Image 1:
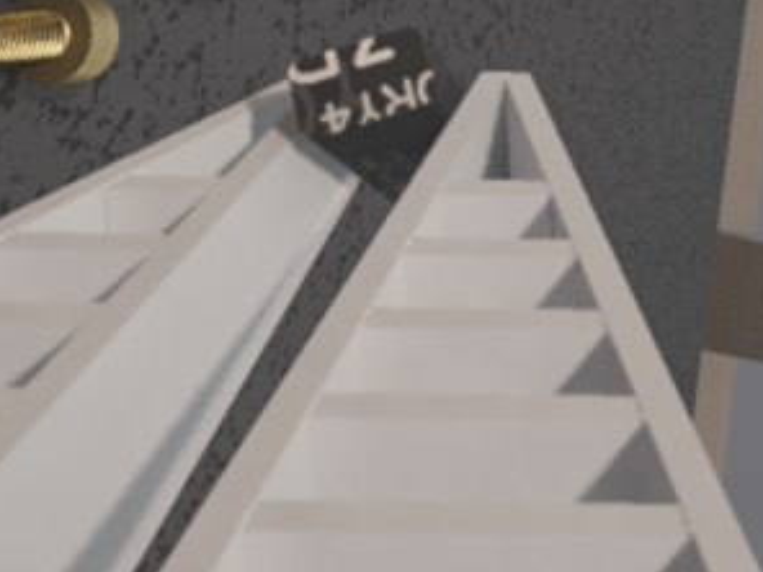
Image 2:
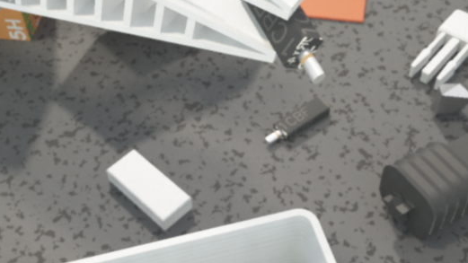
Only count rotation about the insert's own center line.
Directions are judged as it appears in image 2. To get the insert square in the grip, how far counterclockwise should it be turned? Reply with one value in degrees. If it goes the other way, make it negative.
20

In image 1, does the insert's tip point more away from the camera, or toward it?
away

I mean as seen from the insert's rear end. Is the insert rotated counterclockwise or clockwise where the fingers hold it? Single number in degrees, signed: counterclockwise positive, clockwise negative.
20

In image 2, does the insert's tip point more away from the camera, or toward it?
toward

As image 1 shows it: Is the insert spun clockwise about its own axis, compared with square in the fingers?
no
